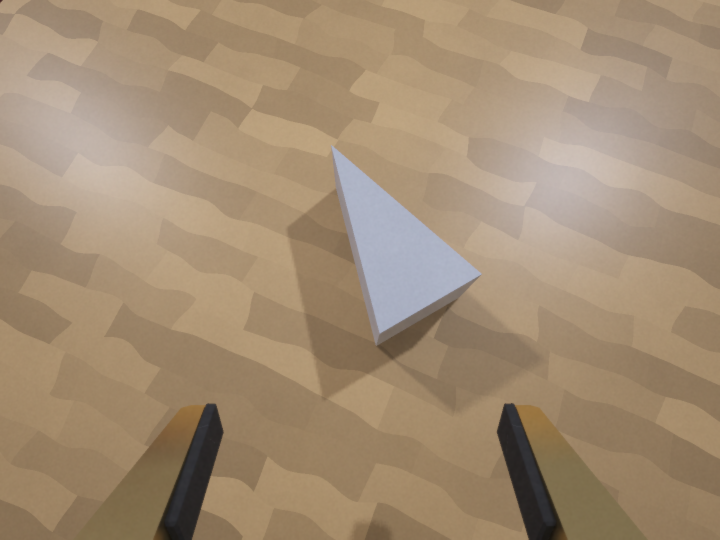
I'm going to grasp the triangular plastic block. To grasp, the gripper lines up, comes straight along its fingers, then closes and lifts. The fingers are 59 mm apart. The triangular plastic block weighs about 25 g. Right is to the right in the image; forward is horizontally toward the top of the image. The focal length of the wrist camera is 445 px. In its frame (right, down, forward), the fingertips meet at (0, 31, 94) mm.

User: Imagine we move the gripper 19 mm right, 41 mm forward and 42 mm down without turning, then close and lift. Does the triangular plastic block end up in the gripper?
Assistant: Yes.

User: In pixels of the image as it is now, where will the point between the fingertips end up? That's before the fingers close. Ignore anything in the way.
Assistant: (419, 280)

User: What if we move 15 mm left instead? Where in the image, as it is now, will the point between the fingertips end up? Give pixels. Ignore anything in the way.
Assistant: (288, 416)

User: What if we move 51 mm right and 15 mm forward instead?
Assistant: (592, 347)
